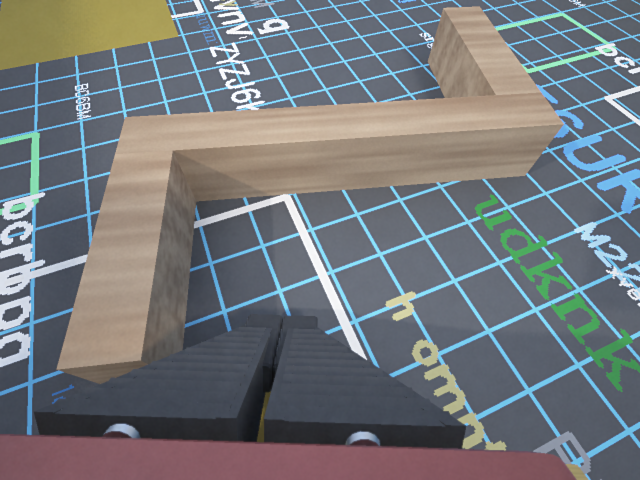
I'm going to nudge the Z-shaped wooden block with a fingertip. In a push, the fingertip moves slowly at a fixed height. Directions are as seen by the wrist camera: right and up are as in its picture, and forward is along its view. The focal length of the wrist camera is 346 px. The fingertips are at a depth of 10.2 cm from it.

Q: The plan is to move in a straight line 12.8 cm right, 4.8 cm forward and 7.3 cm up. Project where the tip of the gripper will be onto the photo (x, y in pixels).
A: (590, 130)

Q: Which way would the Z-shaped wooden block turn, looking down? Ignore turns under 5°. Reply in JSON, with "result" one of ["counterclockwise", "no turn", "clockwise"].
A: {"result": "no turn"}

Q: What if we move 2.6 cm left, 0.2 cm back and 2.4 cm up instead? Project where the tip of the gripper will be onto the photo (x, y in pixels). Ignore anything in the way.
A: (194, 245)
